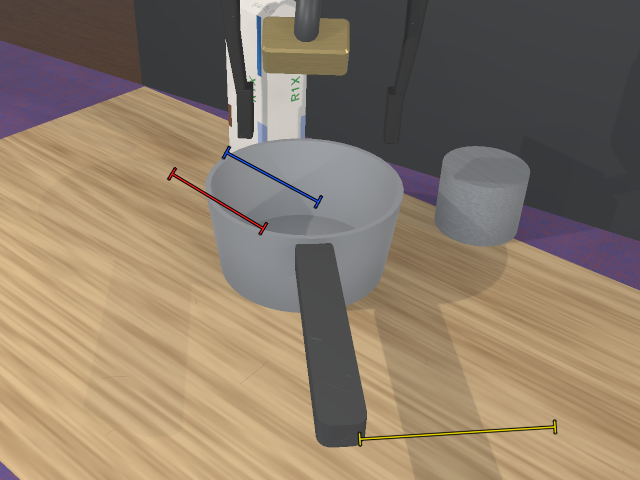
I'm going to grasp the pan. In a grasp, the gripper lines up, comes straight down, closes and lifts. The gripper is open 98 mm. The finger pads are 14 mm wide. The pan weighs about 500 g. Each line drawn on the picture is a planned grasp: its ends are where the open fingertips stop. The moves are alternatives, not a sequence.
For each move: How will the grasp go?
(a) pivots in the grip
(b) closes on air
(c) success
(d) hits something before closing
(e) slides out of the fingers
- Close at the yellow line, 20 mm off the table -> d
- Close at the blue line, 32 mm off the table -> a
